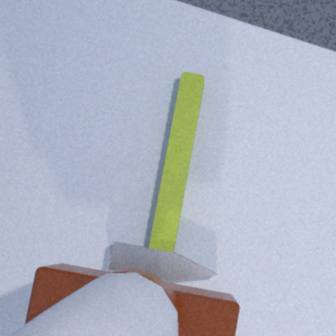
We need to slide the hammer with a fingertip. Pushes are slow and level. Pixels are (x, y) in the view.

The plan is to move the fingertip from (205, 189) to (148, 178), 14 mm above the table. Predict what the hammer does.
It slides, and turns counterclockwise by about 35° (seen from above).
